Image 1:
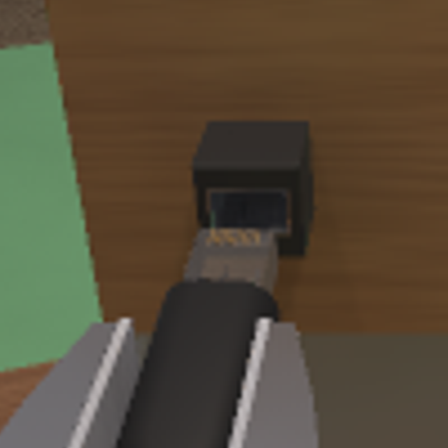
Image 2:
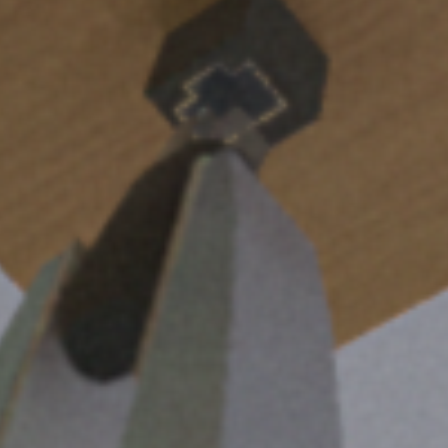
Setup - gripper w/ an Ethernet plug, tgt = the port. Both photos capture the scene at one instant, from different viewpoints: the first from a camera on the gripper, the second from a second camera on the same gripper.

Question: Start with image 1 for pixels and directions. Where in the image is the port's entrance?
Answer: [249, 212]
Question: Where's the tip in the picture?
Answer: [239, 245]
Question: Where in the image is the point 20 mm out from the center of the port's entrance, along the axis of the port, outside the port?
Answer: [232, 273]
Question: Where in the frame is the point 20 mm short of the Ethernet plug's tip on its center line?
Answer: [216, 330]
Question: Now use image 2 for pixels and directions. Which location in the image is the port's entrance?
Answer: [230, 107]
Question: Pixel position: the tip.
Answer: [218, 149]
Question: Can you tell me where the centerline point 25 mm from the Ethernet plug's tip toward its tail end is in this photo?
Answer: [174, 229]
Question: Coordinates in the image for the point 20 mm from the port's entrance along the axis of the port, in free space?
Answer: [208, 186]
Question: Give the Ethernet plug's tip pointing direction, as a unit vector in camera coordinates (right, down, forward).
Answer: [0.05, -0.43, 0.90]
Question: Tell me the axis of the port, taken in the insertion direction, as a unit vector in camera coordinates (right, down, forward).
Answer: [0.00, -0.57, 0.82]
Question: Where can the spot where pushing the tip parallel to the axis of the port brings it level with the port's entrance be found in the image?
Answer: [230, 107]
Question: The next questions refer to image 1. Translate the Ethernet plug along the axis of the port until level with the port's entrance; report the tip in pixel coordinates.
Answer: [249, 212]
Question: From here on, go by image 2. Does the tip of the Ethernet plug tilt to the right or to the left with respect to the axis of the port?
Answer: right
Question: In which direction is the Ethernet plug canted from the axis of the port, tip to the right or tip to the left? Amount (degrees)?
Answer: 5° right
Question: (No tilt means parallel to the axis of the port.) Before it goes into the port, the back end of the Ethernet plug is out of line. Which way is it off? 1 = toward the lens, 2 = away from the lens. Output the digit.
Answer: 1
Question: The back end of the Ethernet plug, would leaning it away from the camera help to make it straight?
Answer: Yes
